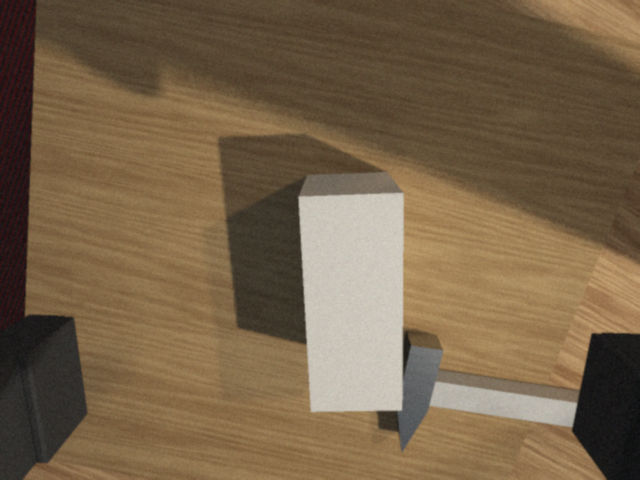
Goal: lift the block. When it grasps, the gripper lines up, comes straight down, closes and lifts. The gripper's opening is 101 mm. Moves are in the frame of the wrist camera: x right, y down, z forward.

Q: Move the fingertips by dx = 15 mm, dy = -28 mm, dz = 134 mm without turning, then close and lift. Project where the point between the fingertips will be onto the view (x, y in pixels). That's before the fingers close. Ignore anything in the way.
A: (353, 238)

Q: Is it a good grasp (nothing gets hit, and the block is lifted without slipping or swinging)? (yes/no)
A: yes
